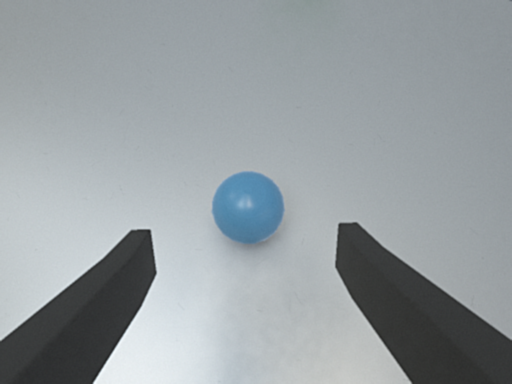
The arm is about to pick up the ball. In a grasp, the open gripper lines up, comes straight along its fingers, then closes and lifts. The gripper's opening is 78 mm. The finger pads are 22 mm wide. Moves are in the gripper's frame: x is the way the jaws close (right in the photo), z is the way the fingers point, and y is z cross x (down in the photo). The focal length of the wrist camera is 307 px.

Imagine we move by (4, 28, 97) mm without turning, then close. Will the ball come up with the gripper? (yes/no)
yes

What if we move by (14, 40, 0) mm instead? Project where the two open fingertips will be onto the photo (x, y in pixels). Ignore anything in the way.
(195, 326) and (360, 318)

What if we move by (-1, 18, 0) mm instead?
(156, 288) and (330, 281)

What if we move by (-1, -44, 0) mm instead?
(137, 150) and (341, 145)

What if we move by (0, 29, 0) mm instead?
(161, 308) and (332, 301)
